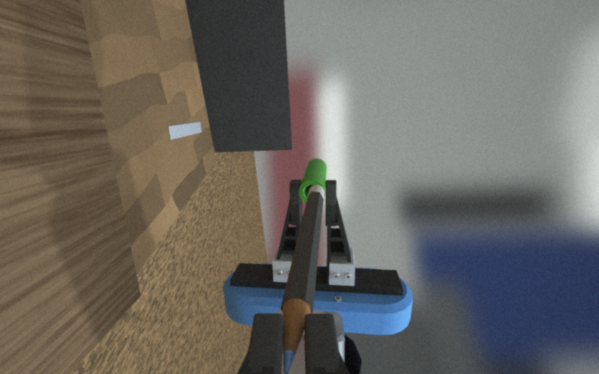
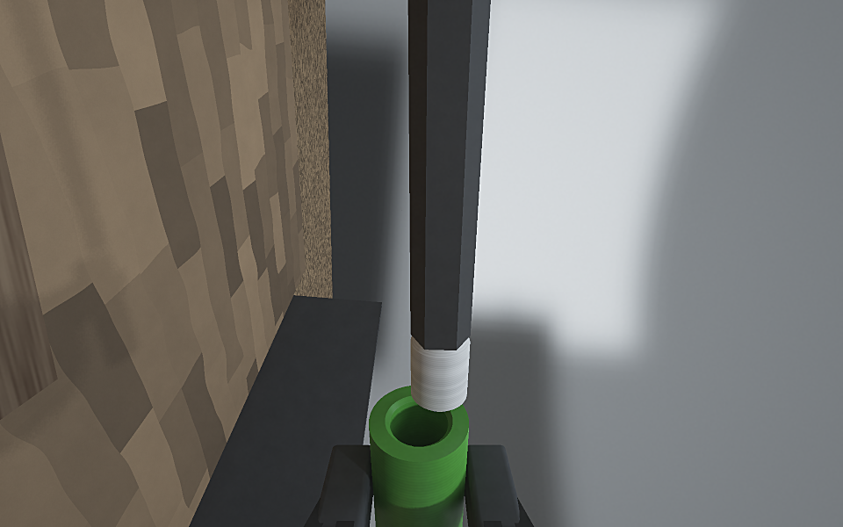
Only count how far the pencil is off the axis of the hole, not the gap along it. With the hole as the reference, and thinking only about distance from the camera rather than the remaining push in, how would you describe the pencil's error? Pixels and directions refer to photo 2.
Further from the camera than the target

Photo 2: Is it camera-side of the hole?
No.

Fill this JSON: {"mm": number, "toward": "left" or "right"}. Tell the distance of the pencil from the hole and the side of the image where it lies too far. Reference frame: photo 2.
{"mm": 3.2, "toward": "right"}

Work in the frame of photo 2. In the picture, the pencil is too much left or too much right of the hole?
Too much right

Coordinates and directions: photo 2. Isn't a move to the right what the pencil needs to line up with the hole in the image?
No
